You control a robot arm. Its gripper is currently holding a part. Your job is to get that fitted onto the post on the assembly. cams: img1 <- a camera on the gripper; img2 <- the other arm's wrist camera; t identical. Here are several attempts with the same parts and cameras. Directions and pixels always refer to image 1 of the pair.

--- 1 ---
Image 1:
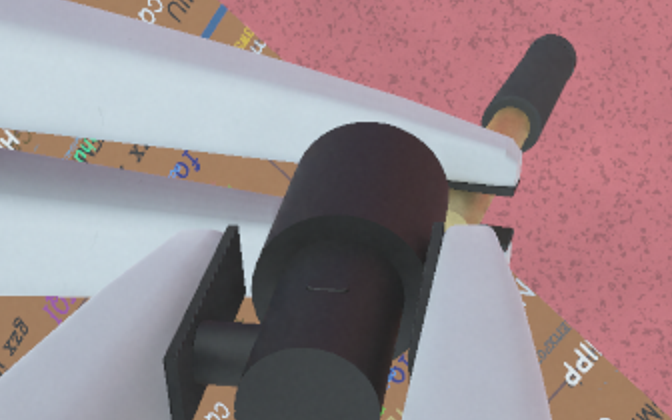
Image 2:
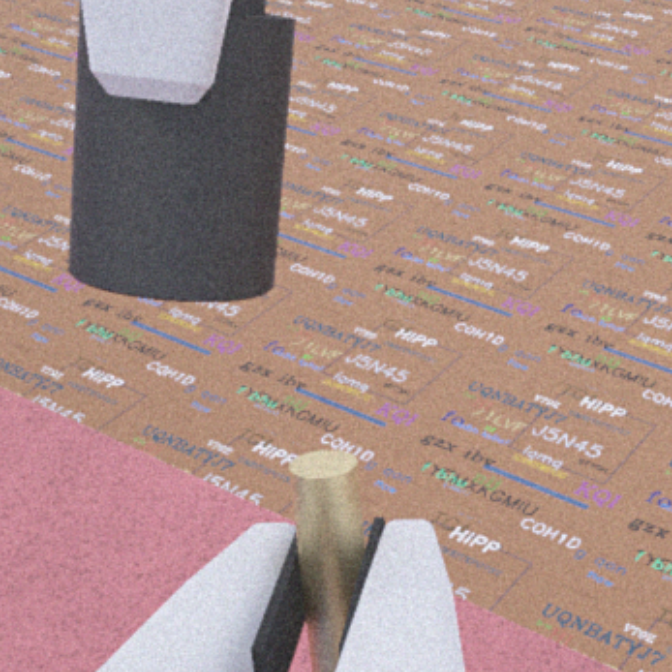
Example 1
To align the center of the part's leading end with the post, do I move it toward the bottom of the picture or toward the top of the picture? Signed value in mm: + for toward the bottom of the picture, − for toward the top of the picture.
11.8
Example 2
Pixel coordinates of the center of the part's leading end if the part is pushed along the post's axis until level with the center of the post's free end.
(408, 149)
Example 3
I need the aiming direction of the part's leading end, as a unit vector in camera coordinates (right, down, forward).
[0.00, -0.37, 0.93]

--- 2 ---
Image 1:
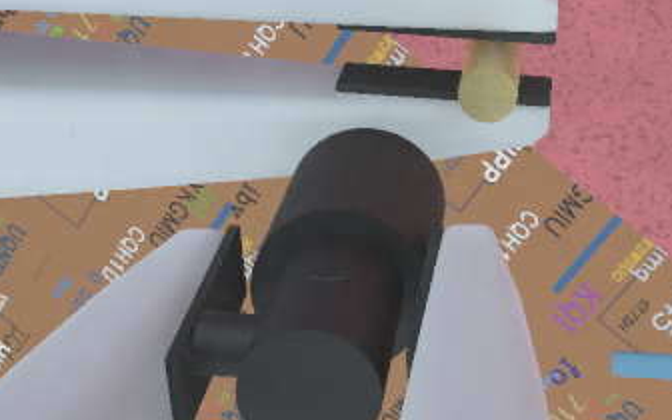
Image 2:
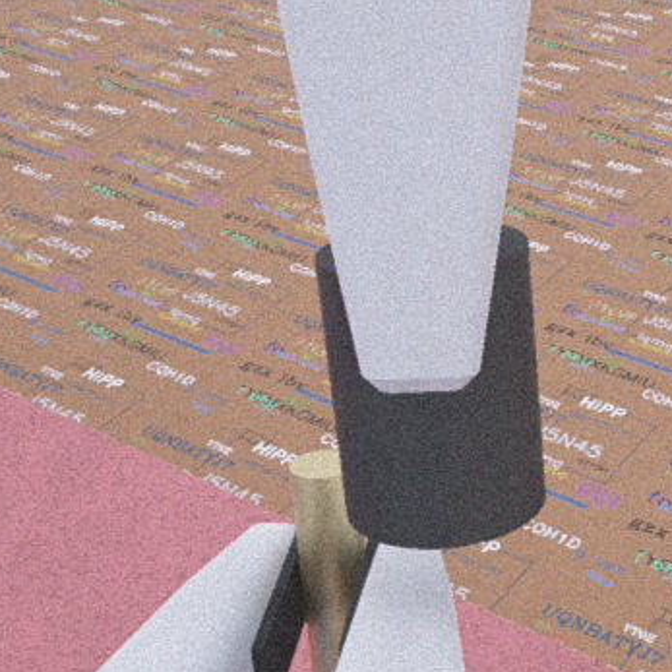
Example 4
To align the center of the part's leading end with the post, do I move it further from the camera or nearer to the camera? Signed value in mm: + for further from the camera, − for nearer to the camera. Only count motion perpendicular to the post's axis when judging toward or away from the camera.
-16.1
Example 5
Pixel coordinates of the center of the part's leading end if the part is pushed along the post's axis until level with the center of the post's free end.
(369, 194)
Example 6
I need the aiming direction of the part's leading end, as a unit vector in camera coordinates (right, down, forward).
[-0.01, -0.32, 0.95]
